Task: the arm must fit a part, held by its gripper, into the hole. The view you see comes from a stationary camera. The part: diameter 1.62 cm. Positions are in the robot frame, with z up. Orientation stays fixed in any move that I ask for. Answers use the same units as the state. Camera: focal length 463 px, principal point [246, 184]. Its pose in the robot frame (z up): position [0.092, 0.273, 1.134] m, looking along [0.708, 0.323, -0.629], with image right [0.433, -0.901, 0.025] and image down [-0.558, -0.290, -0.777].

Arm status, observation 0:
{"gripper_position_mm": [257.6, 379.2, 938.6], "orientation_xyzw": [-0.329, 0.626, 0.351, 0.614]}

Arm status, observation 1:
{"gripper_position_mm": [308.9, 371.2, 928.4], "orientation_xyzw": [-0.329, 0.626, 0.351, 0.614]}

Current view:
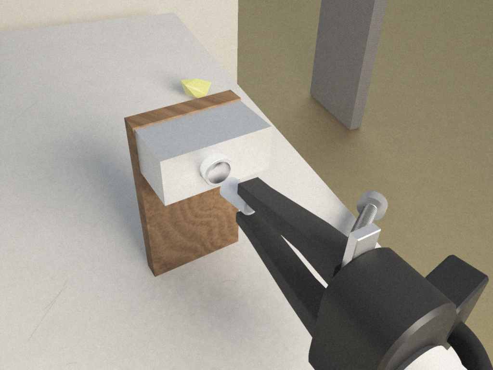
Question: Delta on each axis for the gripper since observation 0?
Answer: [51.3, -8.0, -10.2]
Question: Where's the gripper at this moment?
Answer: [308.9, 371.2, 928.4]
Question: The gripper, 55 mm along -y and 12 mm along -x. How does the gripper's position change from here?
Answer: [-12.0, -55.0, 0.0]
